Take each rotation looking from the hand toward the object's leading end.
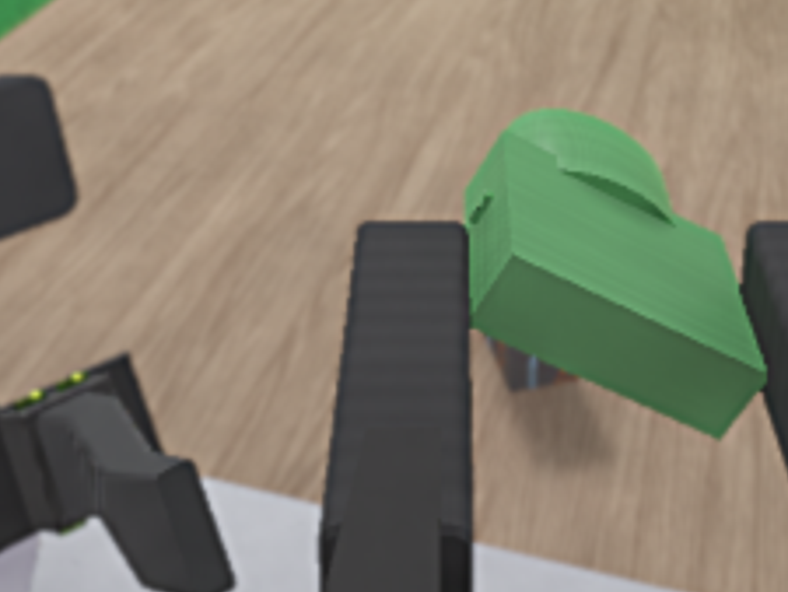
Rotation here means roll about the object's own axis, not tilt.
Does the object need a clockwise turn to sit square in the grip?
no

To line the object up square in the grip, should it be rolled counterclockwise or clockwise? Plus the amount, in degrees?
counterclockwise, 28.6°
